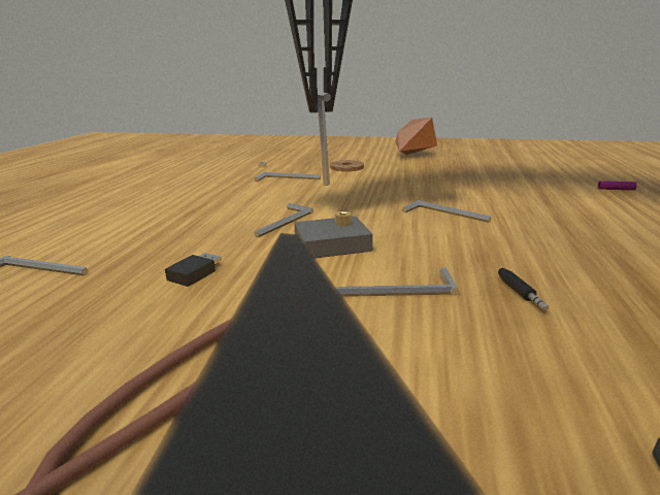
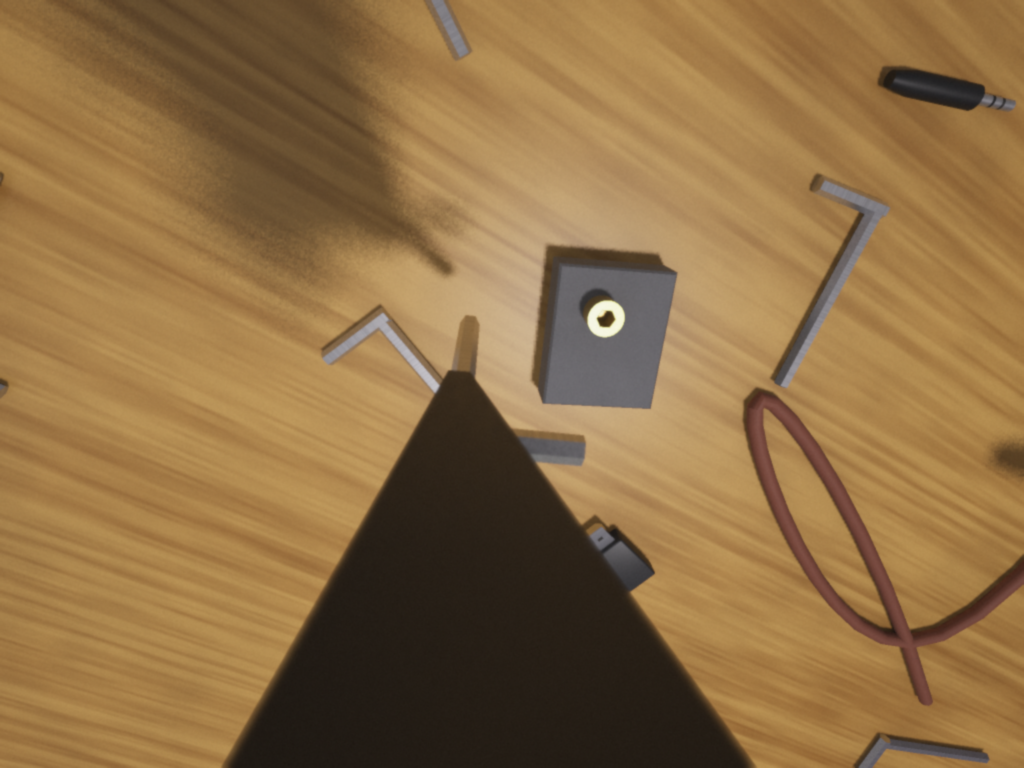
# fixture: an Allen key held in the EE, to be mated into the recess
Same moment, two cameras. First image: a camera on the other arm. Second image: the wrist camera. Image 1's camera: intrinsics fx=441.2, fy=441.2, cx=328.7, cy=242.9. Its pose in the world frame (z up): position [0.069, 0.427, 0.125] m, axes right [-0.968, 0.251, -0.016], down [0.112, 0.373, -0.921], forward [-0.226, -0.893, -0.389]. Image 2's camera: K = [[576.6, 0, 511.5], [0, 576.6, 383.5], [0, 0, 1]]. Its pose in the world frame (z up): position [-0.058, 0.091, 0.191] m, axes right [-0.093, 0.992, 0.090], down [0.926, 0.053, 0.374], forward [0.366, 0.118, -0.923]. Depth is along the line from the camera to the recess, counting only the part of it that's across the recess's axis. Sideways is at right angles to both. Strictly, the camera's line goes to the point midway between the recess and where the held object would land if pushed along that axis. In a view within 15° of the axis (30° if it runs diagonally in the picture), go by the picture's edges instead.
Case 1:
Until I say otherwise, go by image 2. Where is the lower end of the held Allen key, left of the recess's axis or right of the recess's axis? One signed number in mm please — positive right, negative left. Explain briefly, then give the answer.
Tip at (469, 323), recess at (606, 319)
Gap along the axis ≈ 10.3 mm
Pushed straight in, it lands at (469, 313)
Its miss has a component of 120.4 px left
Scale that way ≈ 3.3 px/mm
Offset = 120.4 / 3.3 = 36.5 mm
Answer: -36.5

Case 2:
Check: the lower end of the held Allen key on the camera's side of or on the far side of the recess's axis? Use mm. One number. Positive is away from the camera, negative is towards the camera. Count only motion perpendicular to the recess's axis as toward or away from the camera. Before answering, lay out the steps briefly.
Image 2: tip at (469, 323), recess at (606, 319)
Image 1: tip at (326, 184), recess at (343, 213)
Let g be the gap along the axis, d the offset away from image 2's camera, and s the offset to the right in image 2
s ≈ -36.5 mm
In image 2 it looks -24.6 mm out along the axis: 0.36 g + 0.9 d + 0.26 s = -24.6
In image 1 it looks 22.8 mm out along the axis: 0.95 g - 0.24 d - 0.22 s = 22.8
Solving: g = 10.3 mm, d = -20.9 mm
Answer: -20.9

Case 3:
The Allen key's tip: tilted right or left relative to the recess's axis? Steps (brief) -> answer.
Tip at (469, 323)
30 mm back along its center line: (464, 362)
If it were straight, that would be at (472, 358)
The difference has a component of 9.1 px left
At about 4.2 px/mm, that's 9.1 / 4.2 = 2.2 mm
Its rear end leans asin(2.2 / 30) = 4° that way, so its tip points right
Answer: right

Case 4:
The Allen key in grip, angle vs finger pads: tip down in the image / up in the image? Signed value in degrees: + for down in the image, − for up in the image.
-2
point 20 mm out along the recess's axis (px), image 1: (342, 186)
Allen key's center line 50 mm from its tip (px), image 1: (321, 119)
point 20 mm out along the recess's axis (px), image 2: (623, 338)
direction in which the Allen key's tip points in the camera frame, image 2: [-0.03, -0.41, 0.91]
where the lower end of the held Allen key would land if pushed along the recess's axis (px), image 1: (326, 197)
